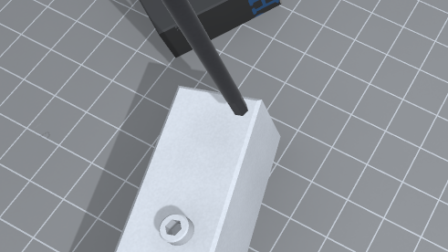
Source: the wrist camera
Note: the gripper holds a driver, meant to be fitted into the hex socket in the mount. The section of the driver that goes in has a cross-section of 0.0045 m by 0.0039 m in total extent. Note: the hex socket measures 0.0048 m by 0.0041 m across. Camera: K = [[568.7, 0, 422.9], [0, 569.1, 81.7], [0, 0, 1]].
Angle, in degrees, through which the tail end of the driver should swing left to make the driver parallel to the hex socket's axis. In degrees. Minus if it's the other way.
0
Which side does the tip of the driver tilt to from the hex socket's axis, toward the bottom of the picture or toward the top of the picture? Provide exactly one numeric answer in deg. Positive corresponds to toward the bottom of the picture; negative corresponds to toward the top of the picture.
0
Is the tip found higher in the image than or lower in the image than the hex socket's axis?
higher
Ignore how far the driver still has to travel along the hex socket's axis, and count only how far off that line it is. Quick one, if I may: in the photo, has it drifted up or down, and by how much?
Up, 33.3 mm
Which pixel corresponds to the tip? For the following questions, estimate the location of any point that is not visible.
(241, 109)
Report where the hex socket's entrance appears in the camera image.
(173, 227)
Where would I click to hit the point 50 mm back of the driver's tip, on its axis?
(187, 21)
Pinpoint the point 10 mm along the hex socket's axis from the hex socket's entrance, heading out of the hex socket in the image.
(160, 219)
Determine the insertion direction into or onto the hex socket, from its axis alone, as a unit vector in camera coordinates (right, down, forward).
[-0.05, 0.43, 0.90]
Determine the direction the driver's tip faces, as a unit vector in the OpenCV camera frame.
[-0.06, 0.43, 0.90]
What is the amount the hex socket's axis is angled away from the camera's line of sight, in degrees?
23°
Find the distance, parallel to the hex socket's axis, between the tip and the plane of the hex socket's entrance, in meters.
0.0065 m
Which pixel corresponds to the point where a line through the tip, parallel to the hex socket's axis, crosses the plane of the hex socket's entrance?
(246, 118)
